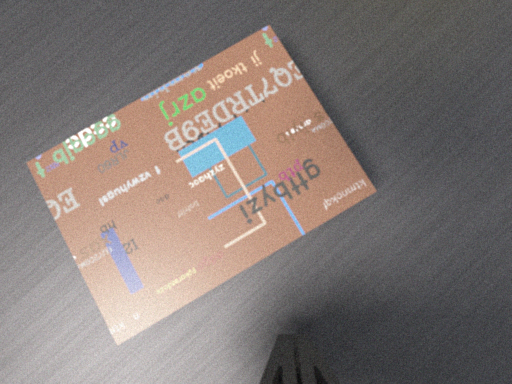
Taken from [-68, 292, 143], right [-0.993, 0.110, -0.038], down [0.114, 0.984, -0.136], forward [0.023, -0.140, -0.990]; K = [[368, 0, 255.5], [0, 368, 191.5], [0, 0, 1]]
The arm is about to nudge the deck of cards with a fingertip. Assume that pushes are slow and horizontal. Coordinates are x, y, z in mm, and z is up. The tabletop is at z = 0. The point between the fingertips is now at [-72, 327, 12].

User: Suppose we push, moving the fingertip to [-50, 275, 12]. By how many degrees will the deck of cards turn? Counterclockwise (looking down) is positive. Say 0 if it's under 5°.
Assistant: 0
